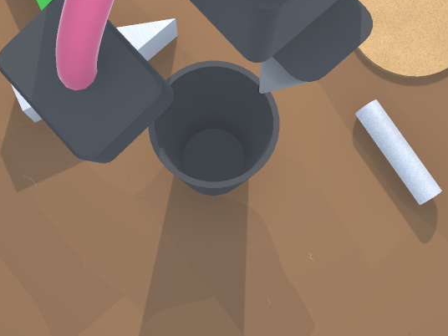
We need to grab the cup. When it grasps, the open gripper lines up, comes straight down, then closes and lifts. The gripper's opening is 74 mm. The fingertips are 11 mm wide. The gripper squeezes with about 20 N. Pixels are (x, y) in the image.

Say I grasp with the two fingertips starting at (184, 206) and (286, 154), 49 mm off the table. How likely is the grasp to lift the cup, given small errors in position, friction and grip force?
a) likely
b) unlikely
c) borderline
c
